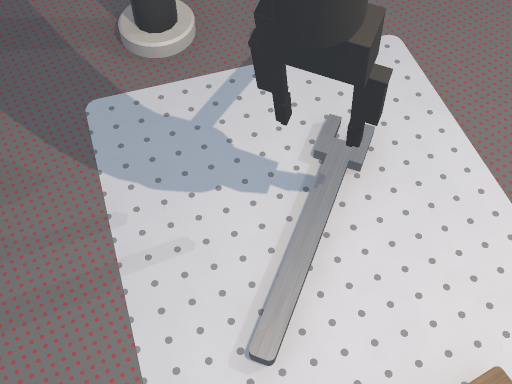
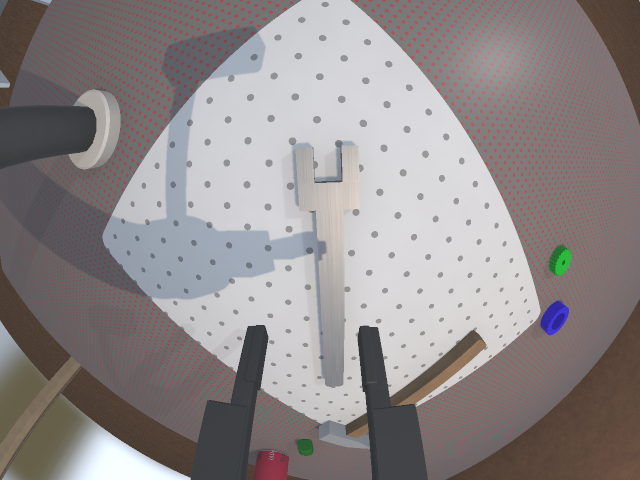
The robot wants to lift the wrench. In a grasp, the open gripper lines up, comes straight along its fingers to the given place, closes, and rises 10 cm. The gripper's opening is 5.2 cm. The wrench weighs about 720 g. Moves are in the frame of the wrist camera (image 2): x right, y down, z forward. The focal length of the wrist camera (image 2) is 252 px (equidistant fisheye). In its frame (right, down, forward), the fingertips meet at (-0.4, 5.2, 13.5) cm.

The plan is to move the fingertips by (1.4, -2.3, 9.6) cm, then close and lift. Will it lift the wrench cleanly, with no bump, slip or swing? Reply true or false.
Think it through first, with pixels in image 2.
Open fingertips: (302, 271) and (358, 271)
Their height above the table: 0.6 cm
Way in: clear.
The fingers overlap it by 0.9 cm from their tips.
Width at the pads: 2.2 cm
Once gripped, the pads press on it head-on.
Weight: about 720 g
Center of mass: (331, 282)
The pads can hold that.
Answer: true
